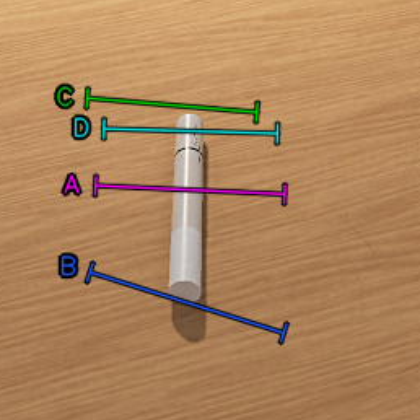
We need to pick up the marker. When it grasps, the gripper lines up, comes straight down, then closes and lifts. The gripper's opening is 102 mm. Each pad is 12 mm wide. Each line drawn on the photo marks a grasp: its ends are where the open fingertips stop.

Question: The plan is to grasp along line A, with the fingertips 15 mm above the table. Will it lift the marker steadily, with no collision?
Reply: No.
